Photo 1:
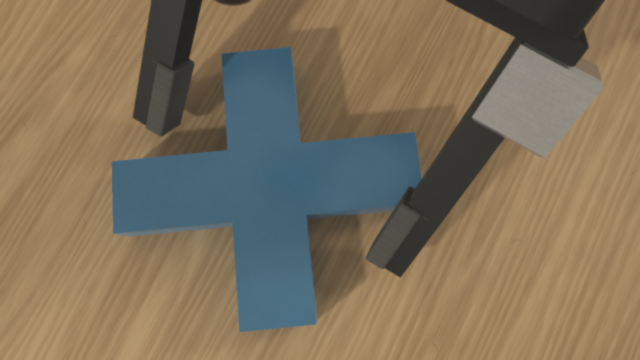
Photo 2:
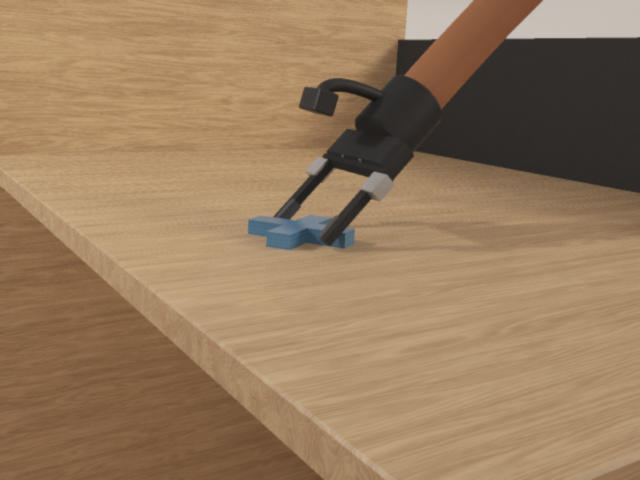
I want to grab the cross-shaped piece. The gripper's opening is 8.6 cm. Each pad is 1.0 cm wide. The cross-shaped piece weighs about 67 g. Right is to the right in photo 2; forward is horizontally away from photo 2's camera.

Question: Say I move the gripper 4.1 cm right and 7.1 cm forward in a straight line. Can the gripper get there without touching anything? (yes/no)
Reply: no
